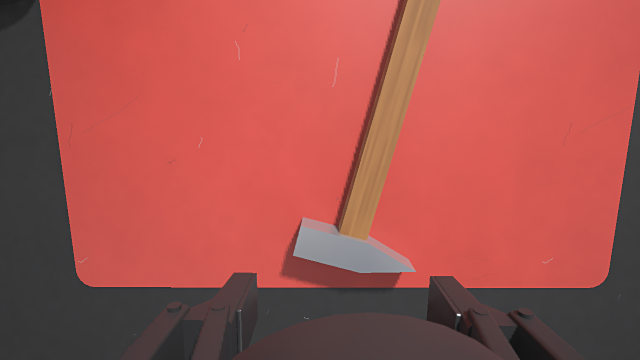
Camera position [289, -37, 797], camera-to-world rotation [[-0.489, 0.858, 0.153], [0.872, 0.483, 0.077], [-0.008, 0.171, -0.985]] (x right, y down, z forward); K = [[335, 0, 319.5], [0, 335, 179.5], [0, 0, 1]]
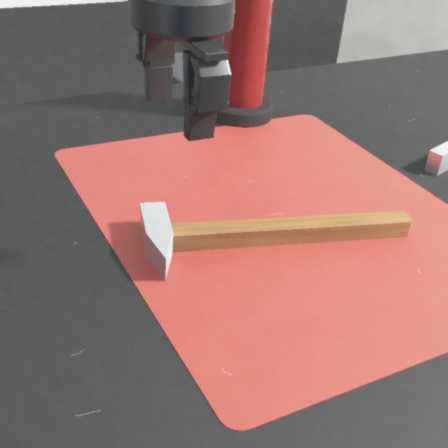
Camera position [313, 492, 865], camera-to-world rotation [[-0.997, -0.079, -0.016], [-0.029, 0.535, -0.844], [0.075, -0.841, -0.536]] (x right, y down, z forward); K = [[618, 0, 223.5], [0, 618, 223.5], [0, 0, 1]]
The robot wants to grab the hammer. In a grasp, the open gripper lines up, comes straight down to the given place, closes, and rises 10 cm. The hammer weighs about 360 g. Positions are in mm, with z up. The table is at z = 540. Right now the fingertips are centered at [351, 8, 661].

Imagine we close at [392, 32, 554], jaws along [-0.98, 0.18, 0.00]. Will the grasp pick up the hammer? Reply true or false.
false
